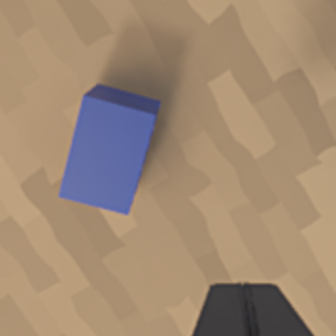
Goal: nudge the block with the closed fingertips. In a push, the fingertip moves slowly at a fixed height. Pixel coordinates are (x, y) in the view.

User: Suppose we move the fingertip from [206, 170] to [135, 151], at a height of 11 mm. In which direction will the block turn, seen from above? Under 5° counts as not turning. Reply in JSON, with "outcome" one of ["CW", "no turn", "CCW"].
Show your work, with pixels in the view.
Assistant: In the view, it goes mostly left.
The center of mass is at [112, 146].
The push's line passes through the center of mass.
Pushing left, through the center of mass, slides it with almost no turn.
Answer: {"outcome": "no turn"}
